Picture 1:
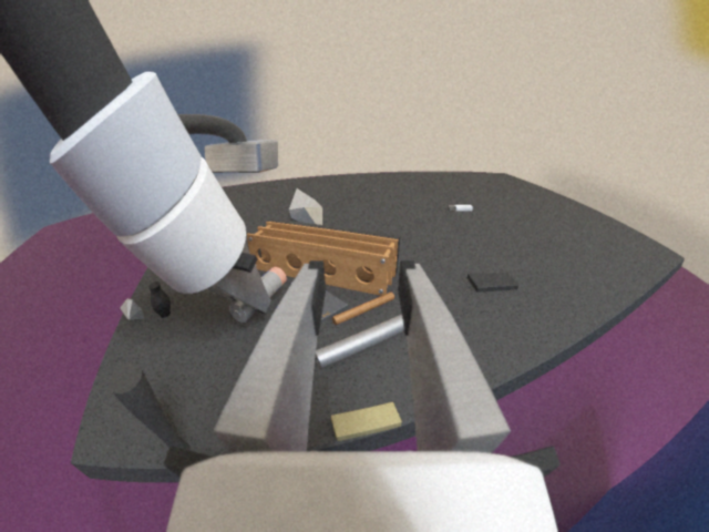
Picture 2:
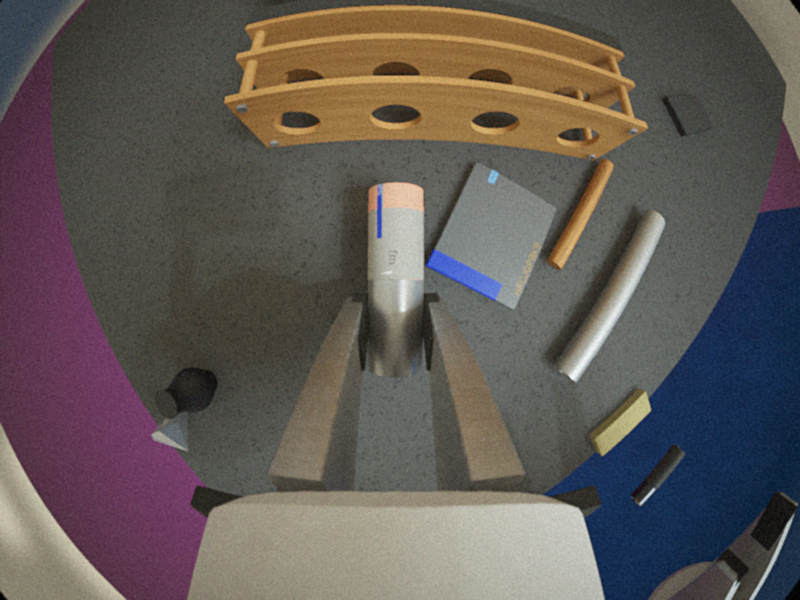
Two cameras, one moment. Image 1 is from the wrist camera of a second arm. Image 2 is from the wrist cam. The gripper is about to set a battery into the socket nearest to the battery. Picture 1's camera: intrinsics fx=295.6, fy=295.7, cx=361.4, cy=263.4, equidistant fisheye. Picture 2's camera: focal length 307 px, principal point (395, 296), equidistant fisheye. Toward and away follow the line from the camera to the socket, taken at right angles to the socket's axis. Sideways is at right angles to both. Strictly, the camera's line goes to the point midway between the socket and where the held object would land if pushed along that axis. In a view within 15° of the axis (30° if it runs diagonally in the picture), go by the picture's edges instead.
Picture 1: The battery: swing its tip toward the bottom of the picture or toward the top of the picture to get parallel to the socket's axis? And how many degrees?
0°
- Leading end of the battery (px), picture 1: (278, 275)
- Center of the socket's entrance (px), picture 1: (293, 261)
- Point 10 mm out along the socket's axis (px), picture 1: (289, 265)
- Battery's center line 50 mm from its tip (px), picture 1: (250, 301)
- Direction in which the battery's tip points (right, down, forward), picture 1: [0.32, -0.45, 0.83]
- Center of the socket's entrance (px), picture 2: (395, 117)
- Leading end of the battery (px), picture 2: (396, 190)
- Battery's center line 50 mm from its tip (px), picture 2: (395, 319)
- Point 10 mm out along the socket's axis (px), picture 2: (395, 138)
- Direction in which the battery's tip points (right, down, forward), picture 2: [0.00, -1.00, -0.05]
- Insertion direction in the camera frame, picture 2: [0.00, -1.00, -0.05]
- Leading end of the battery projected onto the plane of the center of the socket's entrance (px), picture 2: (395, 117)
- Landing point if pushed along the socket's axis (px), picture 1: (293, 261)
